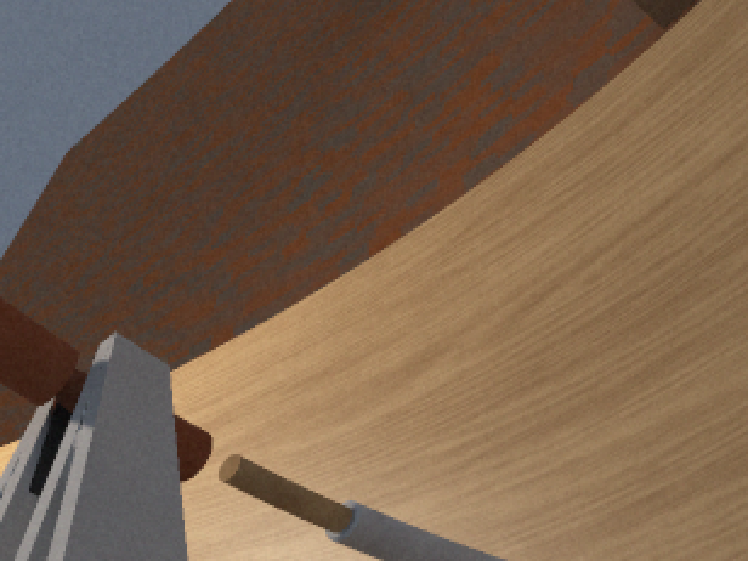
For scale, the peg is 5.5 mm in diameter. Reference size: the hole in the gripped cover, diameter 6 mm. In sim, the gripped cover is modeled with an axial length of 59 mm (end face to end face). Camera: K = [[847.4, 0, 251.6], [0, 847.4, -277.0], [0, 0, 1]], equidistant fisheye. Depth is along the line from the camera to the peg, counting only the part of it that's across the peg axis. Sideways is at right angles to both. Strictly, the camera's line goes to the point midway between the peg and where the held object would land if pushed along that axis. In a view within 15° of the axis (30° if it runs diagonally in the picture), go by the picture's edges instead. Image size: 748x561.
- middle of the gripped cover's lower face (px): (193, 457)
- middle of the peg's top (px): (229, 467)
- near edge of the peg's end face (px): (236, 471)
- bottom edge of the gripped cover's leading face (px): (176, 482)
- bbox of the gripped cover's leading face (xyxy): [173, 432, 214, 483]
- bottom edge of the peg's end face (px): (220, 480)
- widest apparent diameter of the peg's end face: 31 px
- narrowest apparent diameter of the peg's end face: 16 px
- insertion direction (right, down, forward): [0.75, 0.66, -0.02]
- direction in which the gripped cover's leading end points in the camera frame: [0.76, 0.65, -0.02]
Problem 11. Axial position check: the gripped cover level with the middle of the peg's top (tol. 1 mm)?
no
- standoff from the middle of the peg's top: 7.3 mm
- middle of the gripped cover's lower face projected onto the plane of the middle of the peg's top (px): (229, 476)
